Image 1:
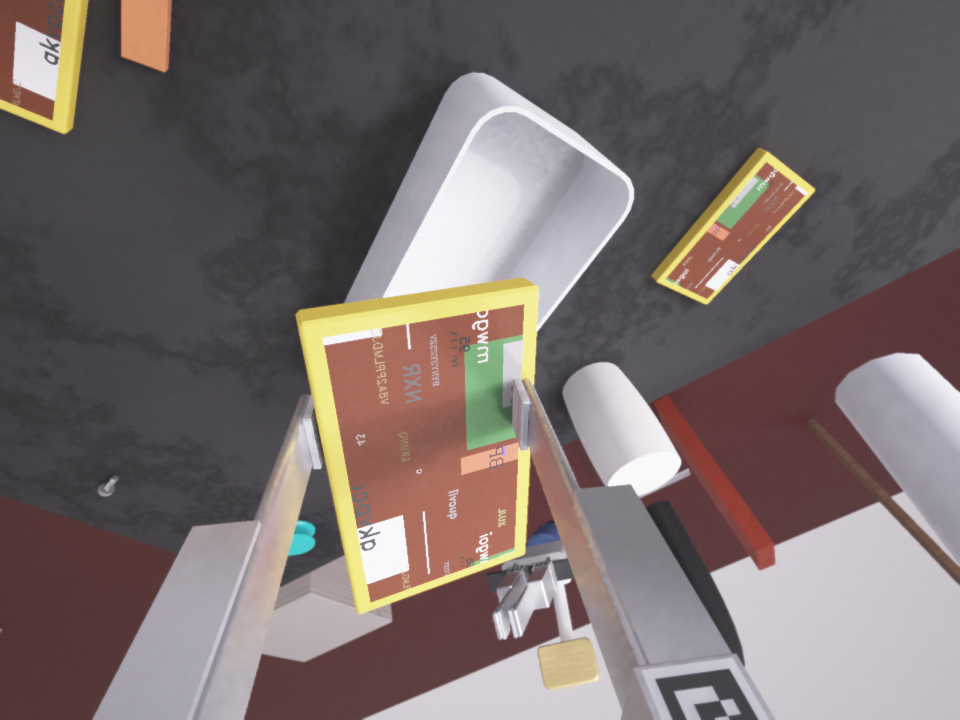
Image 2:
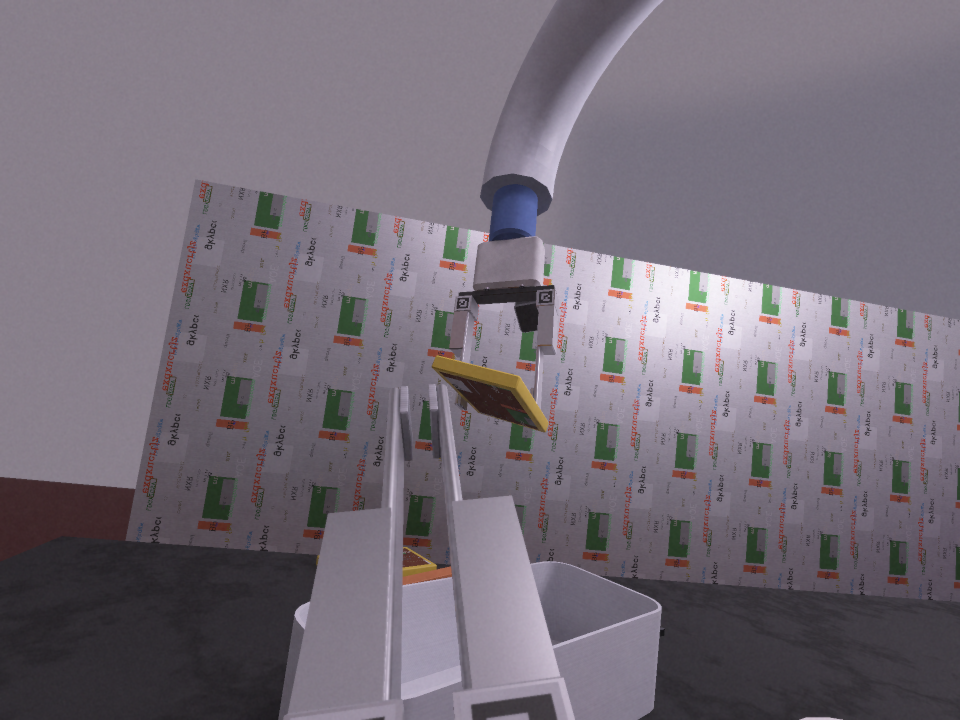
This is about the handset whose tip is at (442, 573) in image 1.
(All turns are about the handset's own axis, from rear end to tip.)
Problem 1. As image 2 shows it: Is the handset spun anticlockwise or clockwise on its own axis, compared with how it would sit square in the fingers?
clockwise
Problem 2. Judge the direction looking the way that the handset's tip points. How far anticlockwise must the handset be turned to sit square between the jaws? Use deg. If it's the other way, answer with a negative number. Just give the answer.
-15
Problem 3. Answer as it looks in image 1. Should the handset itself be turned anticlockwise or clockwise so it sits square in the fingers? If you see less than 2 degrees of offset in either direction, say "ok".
clockwise
